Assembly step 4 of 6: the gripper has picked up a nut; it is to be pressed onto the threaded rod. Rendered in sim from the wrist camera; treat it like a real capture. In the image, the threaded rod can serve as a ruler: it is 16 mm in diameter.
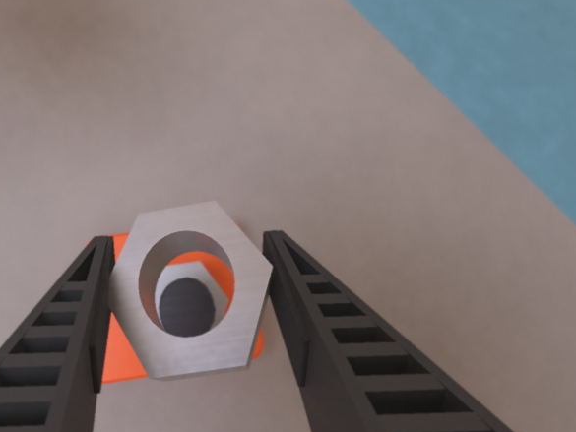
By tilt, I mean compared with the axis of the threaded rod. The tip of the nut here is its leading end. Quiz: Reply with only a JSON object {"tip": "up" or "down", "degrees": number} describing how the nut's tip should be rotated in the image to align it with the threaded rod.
{"tip": "up", "degrees": 10.0}
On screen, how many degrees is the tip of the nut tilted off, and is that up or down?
10.0°, down
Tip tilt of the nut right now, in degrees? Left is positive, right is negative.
-10.5°
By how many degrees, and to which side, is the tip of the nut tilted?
10.5° to the right
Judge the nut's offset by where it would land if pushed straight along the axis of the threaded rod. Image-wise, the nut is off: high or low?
High
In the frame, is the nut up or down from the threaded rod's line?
It's up from the line in the frame.
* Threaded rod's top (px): (187, 308)
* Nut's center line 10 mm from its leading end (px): (188, 284)
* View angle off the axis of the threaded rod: 2.5°
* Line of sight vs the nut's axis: 12.4°
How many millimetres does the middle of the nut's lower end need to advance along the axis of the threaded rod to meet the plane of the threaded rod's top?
Unclear when looking along the axis: roughly 31 to 45 mm. A side view would settle it.
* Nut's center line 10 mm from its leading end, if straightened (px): (199, 295)
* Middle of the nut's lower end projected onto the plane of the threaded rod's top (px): (188, 295)
